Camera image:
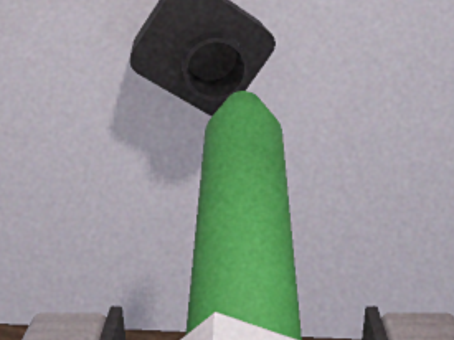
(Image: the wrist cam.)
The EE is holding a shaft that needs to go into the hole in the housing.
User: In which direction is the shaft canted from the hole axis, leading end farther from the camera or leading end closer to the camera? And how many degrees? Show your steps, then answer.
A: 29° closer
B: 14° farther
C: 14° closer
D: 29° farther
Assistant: Leading end at (243, 104)
50 mm back along its center line: (243, 253)
If it were straight, that would be at (283, 195)
The difference has a component of 48.0 px farther from the camera
At about 3.98 px/mm, that's 48.0 / 3.98 = 12.1 mm
Its tail end leans asin(12.1 / 50) = 14° that way, so its leading end points closer to the camera
Answer: C
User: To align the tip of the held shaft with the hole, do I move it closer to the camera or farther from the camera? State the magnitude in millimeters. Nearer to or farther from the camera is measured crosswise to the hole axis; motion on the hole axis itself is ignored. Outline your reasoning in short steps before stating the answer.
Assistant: Leading end at (243, 104), hole at (216, 69)
Gap along the axis ≈ 43.7 mm
Pushed straight in, it lands at (225, 62)
Its miss has a component of 3.2 px closer to the camera
Scale that way ≈ 2.47 px/mm
Offset = 3.2 / 2.47 = 1.3 mm
Answer: farther, 1.3 mm
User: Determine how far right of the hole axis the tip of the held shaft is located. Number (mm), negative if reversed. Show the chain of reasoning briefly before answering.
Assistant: Leading end at (243, 104), hole at (216, 69)
Gap along the axis ≈ 43.7 mm
Pushed straight in, it lands at (225, 62)
Its miss has a component of 11.1 px right
Scale that way ≈ 2.61 px/mm
Offset = 11.1 / 2.61 = 4.3 mm
Answer: 4.3
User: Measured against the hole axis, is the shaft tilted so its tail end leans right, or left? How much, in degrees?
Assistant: left, 14°
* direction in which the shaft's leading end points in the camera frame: [0.00, -0.59, 0.80]
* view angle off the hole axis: 19°
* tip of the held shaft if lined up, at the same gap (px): (231, 113)
